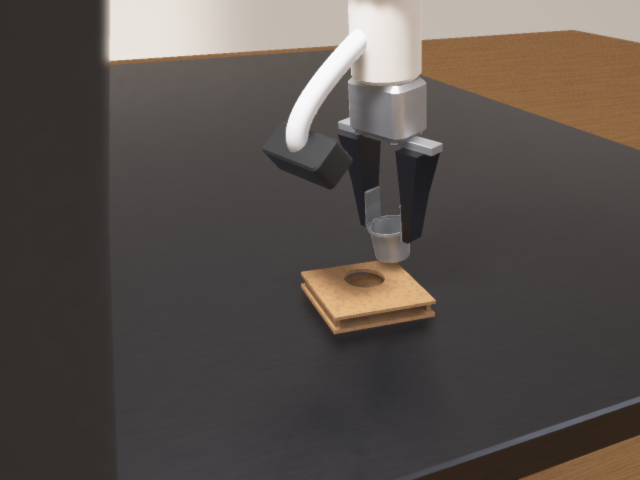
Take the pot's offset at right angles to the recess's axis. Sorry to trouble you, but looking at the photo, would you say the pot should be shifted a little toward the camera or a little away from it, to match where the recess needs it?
toward
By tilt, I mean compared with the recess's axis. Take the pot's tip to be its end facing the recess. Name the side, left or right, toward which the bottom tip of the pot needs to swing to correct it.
left
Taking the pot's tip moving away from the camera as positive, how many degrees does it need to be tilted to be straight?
-3°
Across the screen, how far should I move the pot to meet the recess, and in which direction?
20.1 mm to the left
